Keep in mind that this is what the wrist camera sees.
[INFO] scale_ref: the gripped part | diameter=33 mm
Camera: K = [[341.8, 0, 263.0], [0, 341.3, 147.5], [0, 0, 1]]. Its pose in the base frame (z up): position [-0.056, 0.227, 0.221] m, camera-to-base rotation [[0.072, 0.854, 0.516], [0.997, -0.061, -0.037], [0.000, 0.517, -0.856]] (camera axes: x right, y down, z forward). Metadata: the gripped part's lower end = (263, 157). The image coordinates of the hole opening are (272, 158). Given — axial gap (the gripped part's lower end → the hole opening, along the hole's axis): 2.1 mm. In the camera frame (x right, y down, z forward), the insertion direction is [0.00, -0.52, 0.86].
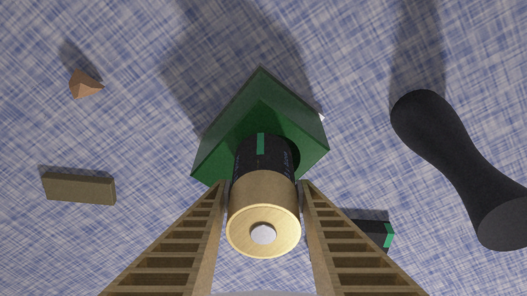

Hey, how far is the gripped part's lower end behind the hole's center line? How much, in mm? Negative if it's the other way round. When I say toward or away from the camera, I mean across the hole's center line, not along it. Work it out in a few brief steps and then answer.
Tip at (263, 157), hole at (272, 158)
Gap along the axis ≈ 2.1 mm
Pushed straight in, it lands at (263, 155)
Its miss has a component of 4.0 px toward the viewer
Scale that way ≈ 1.42 px/mm
Offset = 4.0 / 1.42 = 2.8 mm
Answer: -2.8
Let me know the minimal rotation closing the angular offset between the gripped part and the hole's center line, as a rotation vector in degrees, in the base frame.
[0, 0, 0]
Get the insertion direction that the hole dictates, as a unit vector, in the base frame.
[0.00, 0.00, -1.00]
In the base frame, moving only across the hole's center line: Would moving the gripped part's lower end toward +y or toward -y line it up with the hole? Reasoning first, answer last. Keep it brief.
Move to the right ≈ 5.2 mm, along [0.05, 1.00, 0.00]
Move away from the viewer ≈ 2.8 mm, along [1.00, -0.05, 0.00]
y: 5.2 × 1.0 + 2.8 × -0.05 = 5.1 mm
Answer: +y
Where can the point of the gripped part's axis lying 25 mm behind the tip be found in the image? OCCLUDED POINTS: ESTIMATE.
(263, 182)
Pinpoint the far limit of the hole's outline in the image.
(272, 181)
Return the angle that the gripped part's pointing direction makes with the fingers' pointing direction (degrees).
11°
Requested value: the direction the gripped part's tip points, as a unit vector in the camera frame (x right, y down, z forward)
[0.00, -0.52, 0.86]
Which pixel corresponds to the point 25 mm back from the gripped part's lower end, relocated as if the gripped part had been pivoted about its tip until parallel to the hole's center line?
(263, 182)
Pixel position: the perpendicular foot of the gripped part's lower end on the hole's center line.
(272, 160)
